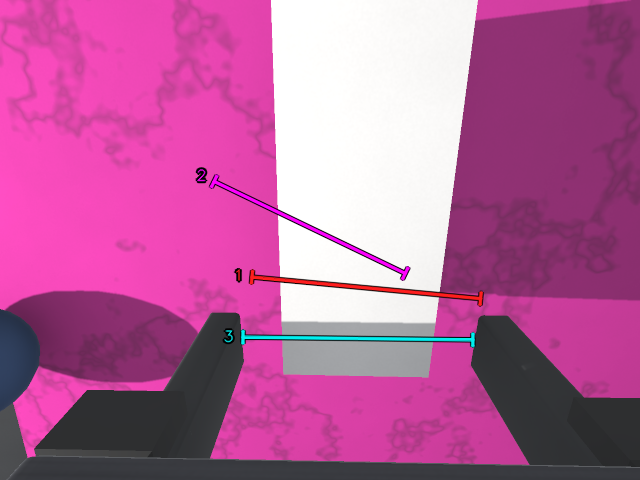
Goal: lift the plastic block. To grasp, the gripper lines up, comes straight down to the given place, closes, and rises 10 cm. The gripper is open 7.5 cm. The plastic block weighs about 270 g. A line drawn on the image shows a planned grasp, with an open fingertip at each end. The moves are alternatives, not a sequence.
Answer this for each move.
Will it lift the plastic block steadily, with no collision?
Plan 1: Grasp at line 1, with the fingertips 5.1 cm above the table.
Yes
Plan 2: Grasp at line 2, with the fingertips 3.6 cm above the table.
No
